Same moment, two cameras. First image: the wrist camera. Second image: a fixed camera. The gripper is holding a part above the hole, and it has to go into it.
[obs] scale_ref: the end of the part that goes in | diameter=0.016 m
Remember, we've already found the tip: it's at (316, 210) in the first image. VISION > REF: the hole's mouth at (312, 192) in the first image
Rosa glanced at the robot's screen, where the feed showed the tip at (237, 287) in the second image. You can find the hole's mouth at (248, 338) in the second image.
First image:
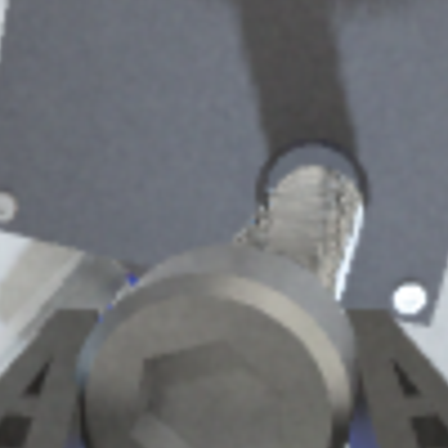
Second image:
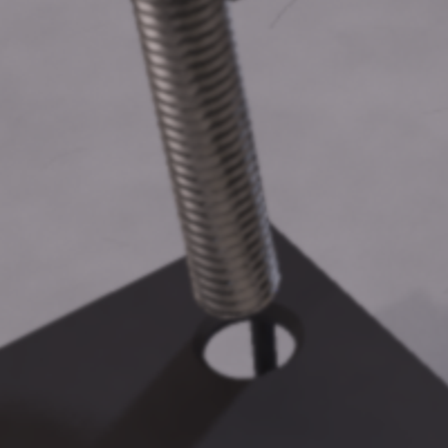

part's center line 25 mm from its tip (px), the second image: (219, 196)
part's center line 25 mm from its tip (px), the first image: (301, 239)
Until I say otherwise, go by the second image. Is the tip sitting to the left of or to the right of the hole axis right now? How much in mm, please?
1.3 mm left
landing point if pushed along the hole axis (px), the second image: (241, 338)
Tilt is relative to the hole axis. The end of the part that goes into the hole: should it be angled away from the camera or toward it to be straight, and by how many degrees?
Toward the camera, 9°
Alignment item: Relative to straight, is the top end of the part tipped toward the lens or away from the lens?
The top end is tipped 9° toward the lens.
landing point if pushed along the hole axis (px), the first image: (318, 188)
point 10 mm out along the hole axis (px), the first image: (311, 210)
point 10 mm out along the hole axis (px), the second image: (245, 297)
